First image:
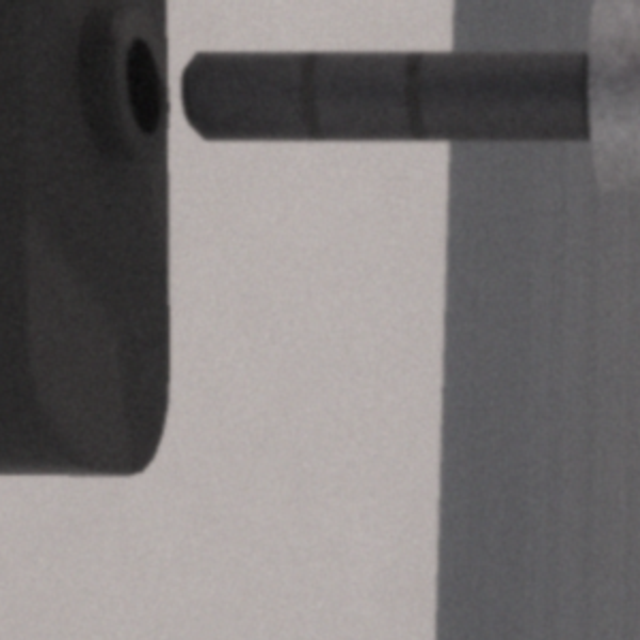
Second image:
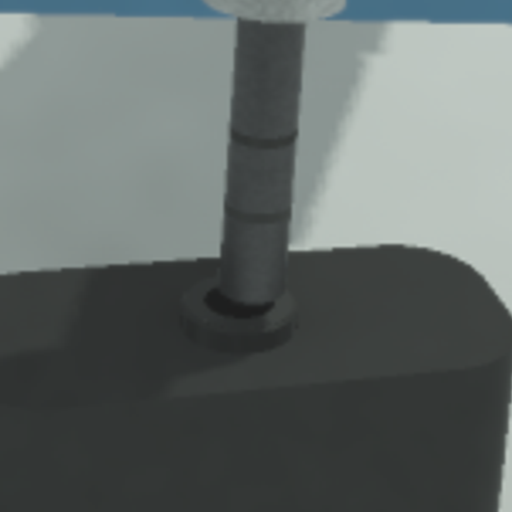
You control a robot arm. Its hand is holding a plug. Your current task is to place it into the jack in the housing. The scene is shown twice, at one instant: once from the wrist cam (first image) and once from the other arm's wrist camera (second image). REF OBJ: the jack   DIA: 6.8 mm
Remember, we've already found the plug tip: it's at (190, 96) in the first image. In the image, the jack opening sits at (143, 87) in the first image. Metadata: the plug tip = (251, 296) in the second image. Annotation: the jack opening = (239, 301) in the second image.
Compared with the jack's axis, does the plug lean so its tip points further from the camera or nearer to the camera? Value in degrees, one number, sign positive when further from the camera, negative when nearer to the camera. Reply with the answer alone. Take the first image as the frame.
0
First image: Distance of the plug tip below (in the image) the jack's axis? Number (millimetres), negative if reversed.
0.7
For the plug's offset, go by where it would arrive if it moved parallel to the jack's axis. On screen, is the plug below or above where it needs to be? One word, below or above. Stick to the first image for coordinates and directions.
below
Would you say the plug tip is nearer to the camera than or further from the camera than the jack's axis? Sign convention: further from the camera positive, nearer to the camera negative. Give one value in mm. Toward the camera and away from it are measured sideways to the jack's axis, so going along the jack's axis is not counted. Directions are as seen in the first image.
3.2
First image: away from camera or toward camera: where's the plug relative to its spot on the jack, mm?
away from camera, 3.2 mm
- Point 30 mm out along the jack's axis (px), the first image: (562, 86)
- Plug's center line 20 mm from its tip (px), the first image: (462, 96)
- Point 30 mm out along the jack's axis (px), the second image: (260, 8)
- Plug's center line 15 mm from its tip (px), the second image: (262, 149)
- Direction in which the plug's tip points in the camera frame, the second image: [-0.09, 0.96, 0.25]
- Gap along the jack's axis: 2.3 mm
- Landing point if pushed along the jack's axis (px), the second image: (249, 317)
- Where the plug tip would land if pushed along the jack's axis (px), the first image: (159, 96)
